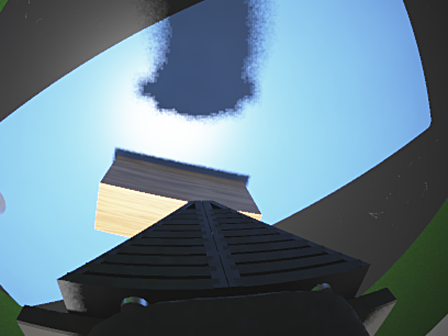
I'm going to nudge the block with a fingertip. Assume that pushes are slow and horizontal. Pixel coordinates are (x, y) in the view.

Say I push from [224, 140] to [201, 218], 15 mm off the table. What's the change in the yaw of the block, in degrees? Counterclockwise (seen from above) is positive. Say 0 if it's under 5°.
-38
